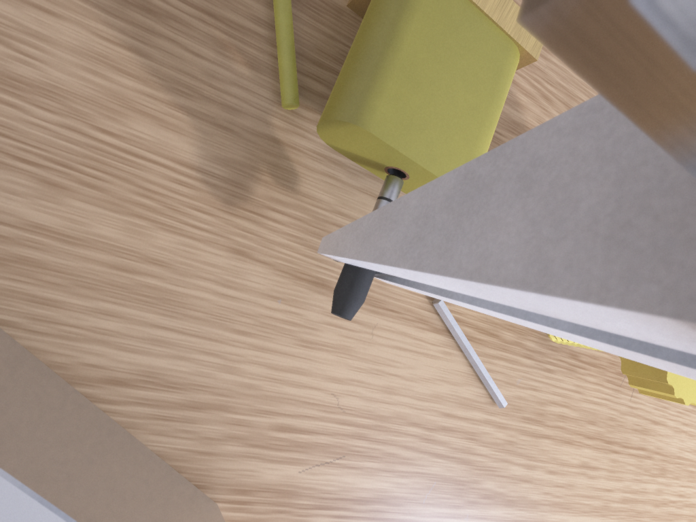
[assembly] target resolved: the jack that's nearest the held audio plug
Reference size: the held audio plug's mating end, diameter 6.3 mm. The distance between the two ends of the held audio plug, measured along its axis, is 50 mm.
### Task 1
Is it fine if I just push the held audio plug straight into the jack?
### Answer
Yes. It's lined up and straight, so push it straight in.
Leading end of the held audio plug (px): (395, 177)
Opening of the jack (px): (396, 173)
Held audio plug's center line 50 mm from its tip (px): (341, 316)
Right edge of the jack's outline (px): (406, 176)
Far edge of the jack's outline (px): (395, 176)
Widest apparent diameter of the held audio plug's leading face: 13 px
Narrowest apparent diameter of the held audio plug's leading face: 5 px
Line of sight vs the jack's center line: 67°
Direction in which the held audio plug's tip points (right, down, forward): [0.37, -0.91, 0.19]
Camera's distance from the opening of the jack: 16.0 cm
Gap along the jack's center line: 1.4 mm
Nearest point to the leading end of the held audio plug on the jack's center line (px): (395, 176)
